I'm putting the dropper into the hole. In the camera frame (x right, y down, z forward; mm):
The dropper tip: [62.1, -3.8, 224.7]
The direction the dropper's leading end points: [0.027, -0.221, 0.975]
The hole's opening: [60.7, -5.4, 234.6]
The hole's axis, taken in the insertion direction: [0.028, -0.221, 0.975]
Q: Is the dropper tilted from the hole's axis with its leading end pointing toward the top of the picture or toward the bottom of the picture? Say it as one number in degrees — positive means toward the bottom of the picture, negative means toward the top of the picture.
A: 0.0
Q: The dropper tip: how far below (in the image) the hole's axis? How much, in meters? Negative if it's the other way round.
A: -0.001
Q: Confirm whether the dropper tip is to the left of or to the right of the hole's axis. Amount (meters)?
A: Right, 0.002 m
